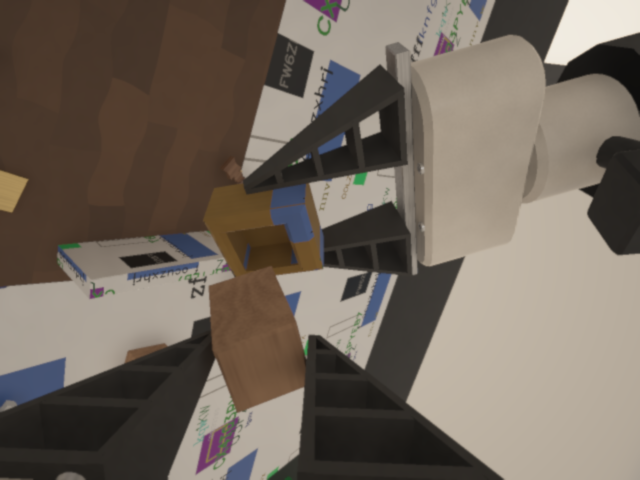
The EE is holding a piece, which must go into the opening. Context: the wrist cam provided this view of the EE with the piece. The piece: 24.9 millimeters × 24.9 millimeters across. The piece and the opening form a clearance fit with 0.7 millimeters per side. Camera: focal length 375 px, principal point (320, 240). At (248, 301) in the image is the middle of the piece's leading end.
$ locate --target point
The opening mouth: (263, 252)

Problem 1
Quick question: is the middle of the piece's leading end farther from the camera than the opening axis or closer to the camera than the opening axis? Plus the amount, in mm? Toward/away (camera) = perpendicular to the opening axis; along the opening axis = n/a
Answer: farther, 1.1 mm
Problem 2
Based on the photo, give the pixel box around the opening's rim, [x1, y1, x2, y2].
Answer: [224, 227, 298, 274]
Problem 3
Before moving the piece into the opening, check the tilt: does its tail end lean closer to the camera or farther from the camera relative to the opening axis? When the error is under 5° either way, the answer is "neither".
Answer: closer
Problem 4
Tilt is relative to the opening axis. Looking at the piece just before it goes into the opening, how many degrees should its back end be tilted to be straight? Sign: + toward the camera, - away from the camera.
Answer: -26°
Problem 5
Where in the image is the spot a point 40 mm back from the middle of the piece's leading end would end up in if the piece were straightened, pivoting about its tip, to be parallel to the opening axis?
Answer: (231, 400)
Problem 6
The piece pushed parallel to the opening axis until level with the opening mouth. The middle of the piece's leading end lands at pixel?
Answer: (257, 253)
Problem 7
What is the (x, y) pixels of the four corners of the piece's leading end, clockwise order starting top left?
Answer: (211, 285), (269, 267), (282, 315), (228, 333)
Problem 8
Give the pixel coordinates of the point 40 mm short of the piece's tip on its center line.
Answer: (265, 364)
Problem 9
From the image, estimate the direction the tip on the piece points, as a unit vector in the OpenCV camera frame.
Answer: [-0.30, -0.34, 0.89]
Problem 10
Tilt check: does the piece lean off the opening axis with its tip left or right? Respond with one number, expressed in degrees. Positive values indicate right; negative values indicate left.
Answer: -12
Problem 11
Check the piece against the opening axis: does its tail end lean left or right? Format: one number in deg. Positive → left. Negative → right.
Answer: -12
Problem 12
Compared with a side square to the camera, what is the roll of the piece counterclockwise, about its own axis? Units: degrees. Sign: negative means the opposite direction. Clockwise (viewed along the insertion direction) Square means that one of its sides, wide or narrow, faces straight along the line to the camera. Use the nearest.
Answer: 3
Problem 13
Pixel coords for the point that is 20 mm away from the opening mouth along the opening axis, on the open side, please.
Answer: (257, 287)
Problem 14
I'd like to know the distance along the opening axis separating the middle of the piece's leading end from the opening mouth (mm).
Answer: 26.8 mm
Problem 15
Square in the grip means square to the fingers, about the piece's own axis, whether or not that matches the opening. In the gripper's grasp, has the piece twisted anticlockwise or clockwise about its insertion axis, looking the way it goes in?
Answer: Anticlockwise
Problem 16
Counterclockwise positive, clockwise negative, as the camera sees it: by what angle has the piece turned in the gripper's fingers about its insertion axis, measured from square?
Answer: 14°
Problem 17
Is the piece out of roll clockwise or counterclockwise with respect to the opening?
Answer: clockwise
